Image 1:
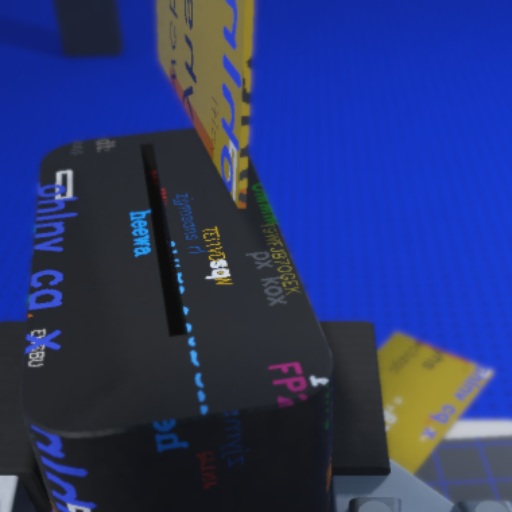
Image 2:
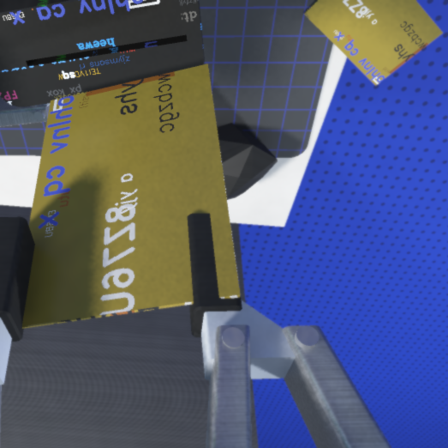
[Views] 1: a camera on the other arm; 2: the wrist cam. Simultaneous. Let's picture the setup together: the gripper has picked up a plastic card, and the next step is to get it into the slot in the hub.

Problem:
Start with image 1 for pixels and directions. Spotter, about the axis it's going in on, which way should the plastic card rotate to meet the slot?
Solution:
Clockwise

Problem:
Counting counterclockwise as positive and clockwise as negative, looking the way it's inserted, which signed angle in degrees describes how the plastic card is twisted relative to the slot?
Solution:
5°

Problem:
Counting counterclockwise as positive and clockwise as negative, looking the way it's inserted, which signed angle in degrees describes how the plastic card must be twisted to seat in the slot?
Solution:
-5°

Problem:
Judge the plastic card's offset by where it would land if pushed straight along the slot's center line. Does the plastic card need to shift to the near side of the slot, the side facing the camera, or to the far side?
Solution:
near

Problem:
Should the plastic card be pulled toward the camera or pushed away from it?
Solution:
pulled

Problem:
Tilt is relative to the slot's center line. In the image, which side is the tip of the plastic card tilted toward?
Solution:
Left

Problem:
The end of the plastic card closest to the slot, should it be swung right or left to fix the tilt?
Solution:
It should be swung right.

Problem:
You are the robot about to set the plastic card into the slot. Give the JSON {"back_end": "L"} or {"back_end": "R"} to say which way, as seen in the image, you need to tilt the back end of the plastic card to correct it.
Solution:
{"back_end": "L"}

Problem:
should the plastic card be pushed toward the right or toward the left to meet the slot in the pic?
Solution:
toward the left

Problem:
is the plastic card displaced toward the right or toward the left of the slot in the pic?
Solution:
toward the right

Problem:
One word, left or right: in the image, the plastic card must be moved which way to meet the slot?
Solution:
left

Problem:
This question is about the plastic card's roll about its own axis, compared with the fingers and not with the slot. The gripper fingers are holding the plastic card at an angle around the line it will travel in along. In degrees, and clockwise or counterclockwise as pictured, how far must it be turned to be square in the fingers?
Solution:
14 degrees, clockwise

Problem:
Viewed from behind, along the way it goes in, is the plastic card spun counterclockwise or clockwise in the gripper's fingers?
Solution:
counterclockwise
